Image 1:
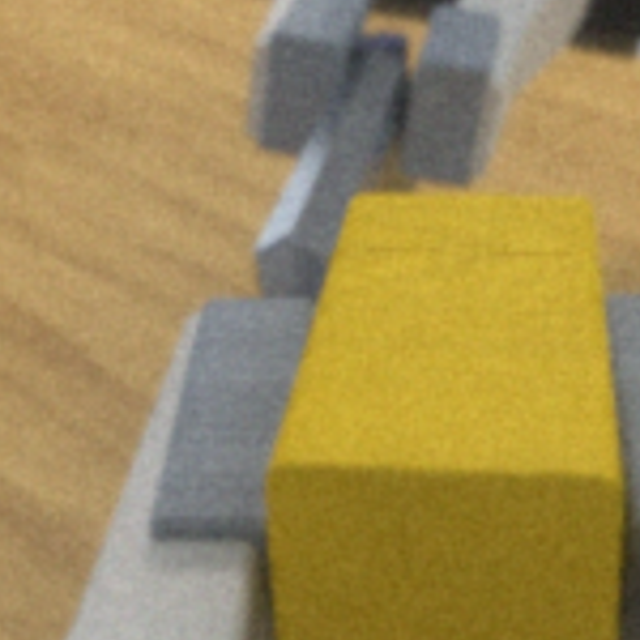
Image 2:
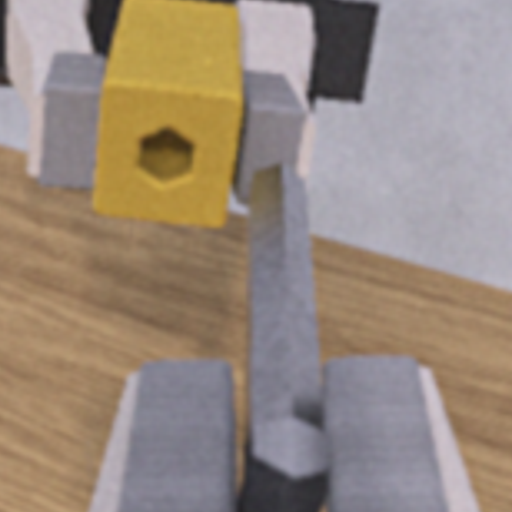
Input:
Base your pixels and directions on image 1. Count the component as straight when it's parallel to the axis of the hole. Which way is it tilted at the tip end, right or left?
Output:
left

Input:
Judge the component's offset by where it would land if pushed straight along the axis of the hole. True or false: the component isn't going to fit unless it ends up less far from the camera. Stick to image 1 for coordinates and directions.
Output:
True

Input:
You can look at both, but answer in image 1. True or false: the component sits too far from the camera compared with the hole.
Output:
True

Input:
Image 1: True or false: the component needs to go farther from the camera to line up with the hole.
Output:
False

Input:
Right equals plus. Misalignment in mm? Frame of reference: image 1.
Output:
-13 mm

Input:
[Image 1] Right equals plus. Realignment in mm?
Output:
13 mm
